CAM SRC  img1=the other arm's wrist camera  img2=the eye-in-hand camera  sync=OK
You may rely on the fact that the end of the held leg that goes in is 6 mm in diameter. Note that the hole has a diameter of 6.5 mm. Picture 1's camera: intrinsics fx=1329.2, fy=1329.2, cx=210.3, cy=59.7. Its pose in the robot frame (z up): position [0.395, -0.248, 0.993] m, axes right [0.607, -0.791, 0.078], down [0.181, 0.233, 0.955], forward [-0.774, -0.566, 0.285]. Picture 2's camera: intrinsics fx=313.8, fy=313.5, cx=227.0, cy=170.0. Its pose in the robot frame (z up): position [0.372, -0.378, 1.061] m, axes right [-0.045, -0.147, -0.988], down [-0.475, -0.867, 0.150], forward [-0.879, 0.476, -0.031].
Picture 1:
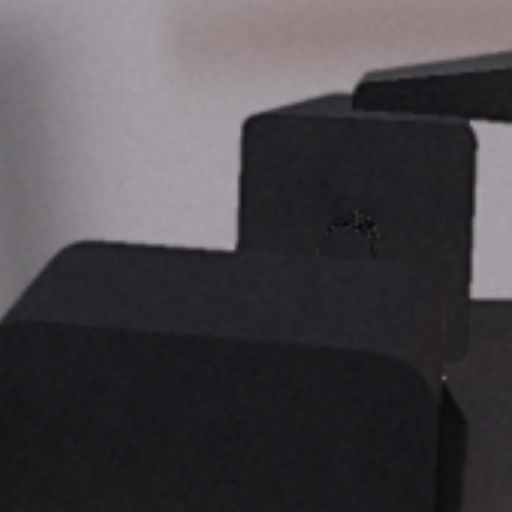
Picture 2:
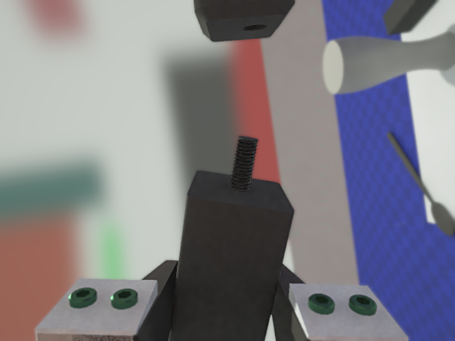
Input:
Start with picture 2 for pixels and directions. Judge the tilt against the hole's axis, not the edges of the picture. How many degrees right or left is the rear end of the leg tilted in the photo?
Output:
13° left.

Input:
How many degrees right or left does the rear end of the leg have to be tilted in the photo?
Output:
13° right.

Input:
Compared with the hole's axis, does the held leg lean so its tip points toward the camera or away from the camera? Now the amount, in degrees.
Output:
0 deg

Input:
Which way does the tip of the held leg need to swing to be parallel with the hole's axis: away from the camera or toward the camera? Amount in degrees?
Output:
0 deg

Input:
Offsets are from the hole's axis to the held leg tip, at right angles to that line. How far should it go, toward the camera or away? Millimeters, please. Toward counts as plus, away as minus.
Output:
-4 mm

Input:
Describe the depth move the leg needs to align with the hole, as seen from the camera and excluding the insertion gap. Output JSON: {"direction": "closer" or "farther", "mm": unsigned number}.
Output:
{"direction": "farther", "mm": 4}
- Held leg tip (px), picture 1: [344, 255]
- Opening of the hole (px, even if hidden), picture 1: [269, 336]
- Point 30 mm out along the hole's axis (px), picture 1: [315, 211]
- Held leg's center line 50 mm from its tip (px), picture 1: [369, 202]
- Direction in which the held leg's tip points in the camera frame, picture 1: [-0.17, 0.00, -0.99]
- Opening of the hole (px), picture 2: [255, 27]
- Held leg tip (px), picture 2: [248, 137]
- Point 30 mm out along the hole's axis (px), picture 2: [261, 142]
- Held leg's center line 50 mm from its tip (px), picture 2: [220, 297]
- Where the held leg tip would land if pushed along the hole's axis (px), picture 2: [241, 26]
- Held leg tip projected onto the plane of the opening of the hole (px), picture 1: [308, 381]

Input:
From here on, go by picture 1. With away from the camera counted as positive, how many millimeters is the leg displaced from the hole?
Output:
3 mm

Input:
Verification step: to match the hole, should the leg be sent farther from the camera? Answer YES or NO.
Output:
NO
